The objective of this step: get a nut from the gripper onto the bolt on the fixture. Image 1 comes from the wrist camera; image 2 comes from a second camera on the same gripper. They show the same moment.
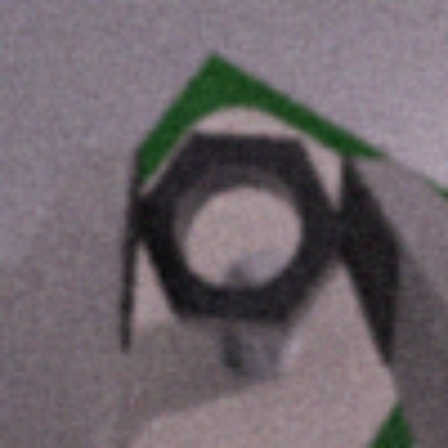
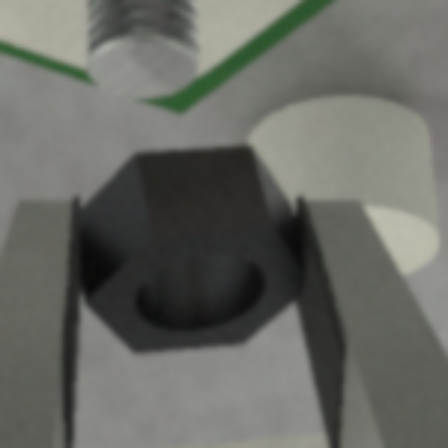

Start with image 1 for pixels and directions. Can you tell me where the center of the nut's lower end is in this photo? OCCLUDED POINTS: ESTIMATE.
x=245, y=245

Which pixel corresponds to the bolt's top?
x=267, y=294

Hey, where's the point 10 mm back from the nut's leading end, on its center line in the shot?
x=237, y=225

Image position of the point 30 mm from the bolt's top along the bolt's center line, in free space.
x=295, y=194

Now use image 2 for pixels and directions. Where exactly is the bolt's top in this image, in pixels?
x=142, y=70

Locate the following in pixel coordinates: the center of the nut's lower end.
x=181, y=209

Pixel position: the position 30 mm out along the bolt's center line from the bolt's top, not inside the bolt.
x=143, y=341

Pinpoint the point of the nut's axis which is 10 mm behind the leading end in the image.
x=200, y=292

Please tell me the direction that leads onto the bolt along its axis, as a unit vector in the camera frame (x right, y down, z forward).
[0.01, -0.89, 0.46]

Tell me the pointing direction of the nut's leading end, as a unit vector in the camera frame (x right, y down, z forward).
[-0.15, -0.79, 0.60]

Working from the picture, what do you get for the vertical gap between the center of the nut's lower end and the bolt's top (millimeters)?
16.0

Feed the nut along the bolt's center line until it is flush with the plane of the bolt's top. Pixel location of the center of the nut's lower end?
x=179, y=70

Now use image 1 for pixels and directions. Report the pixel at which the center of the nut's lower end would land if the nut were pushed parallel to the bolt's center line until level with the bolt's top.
x=235, y=293

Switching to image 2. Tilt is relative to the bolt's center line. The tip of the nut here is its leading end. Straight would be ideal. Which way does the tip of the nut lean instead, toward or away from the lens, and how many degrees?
Away from the lens, 10°

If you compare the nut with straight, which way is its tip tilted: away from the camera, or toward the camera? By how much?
Away from the camera, 10 degrees

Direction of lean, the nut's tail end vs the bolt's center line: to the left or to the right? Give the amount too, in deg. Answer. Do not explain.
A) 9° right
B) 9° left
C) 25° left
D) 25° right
A
